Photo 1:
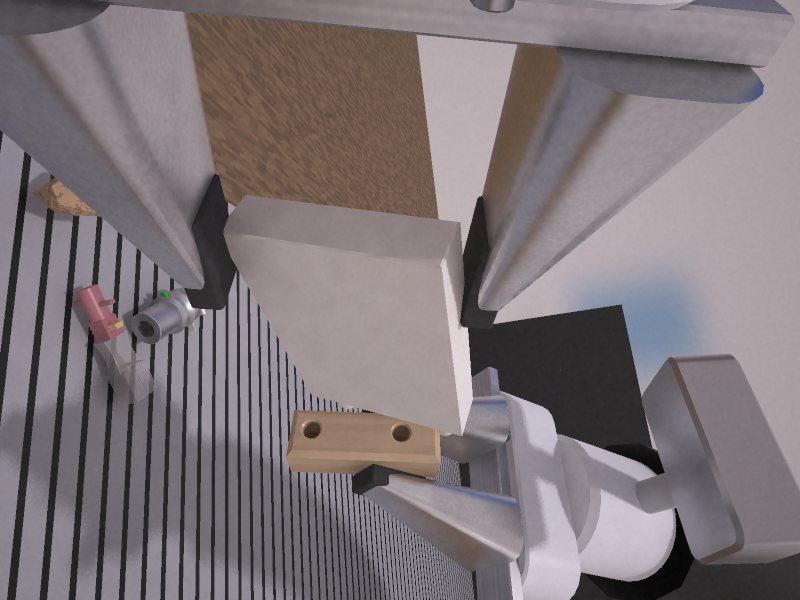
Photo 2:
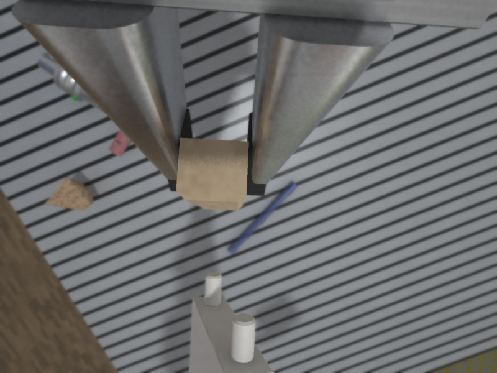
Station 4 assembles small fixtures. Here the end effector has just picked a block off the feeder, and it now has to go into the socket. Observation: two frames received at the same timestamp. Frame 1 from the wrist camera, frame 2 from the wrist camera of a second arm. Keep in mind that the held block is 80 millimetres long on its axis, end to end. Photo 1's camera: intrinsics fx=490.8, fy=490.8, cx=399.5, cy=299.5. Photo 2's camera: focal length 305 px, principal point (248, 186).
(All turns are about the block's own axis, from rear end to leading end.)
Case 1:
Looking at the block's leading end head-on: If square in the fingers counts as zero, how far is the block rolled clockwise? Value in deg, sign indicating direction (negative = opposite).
-18
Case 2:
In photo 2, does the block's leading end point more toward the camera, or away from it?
Toward
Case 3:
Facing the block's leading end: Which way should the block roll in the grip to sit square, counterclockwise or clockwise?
Clockwise
